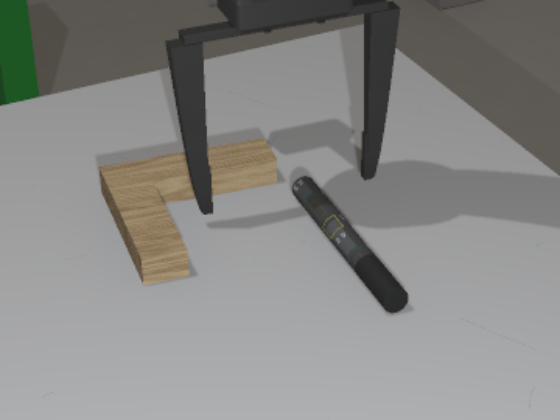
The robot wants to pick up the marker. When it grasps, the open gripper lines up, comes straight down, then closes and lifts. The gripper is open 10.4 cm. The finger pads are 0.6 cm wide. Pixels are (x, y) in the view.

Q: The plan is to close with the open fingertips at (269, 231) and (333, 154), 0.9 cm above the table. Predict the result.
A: It slips out as the fingers close.
